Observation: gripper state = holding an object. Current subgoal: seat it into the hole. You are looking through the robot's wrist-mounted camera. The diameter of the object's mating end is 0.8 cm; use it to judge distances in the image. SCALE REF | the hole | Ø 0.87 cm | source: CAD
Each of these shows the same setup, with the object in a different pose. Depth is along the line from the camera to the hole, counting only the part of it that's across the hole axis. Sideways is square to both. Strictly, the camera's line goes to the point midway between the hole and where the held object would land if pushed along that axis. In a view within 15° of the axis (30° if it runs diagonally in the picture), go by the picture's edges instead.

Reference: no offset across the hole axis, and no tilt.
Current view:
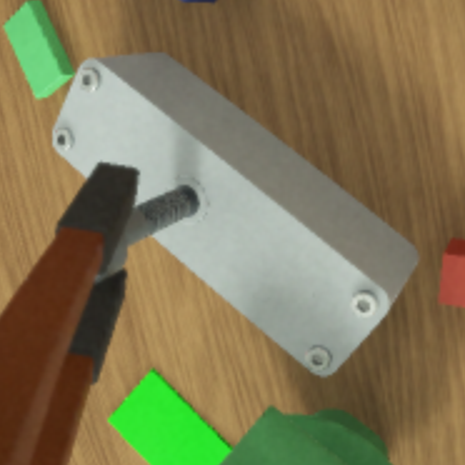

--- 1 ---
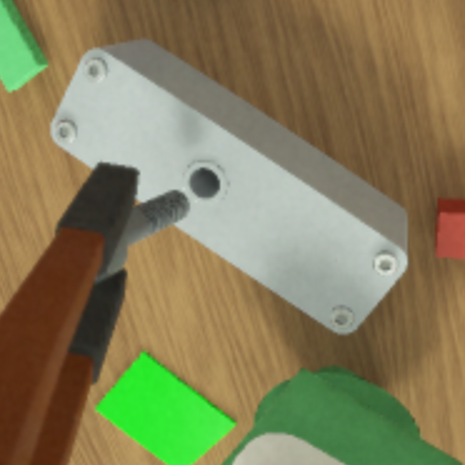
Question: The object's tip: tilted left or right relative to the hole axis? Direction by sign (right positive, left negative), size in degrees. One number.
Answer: +13
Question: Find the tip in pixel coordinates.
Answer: (177, 204)

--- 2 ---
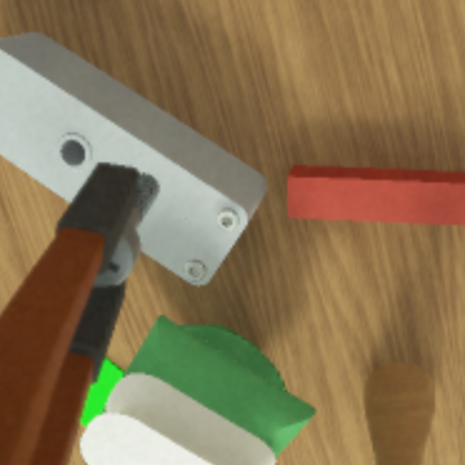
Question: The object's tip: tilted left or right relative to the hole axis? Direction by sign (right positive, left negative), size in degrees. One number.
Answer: -5
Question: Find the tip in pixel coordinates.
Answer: (145, 186)

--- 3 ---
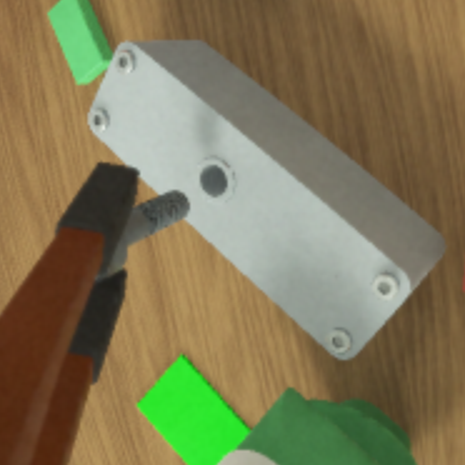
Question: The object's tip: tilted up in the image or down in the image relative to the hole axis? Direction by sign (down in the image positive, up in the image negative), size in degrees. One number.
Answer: -3
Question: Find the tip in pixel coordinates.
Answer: (177, 204)

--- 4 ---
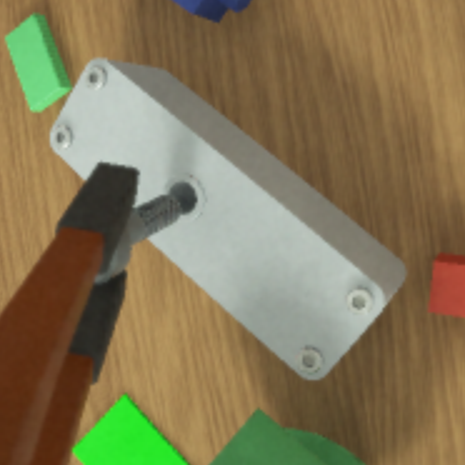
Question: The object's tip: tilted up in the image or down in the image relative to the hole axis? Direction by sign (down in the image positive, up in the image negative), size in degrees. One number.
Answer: -8
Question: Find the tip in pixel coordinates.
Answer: (167, 209)

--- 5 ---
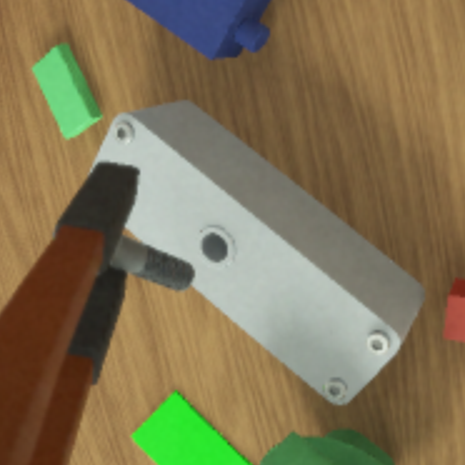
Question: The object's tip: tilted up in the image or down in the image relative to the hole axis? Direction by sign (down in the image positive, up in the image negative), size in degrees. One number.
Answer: +32
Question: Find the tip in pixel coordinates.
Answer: (183, 276)

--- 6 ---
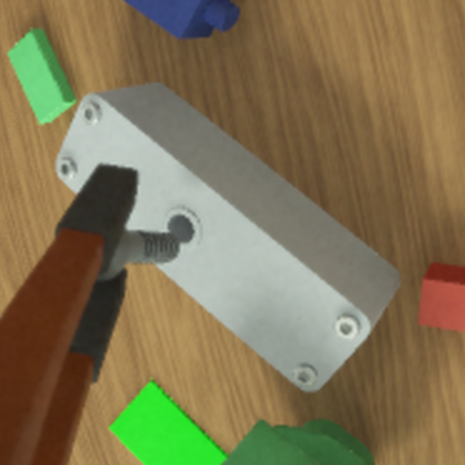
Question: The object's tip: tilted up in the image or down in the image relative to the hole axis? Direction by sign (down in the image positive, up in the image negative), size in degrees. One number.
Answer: +14
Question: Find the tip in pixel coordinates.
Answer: (167, 247)

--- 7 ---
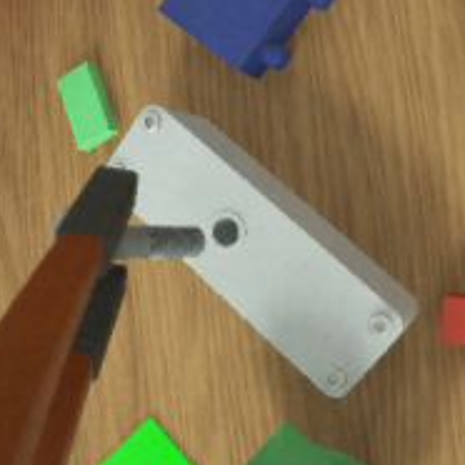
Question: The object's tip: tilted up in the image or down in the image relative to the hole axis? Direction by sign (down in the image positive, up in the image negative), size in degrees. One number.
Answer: +3
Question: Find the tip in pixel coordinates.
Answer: (195, 241)
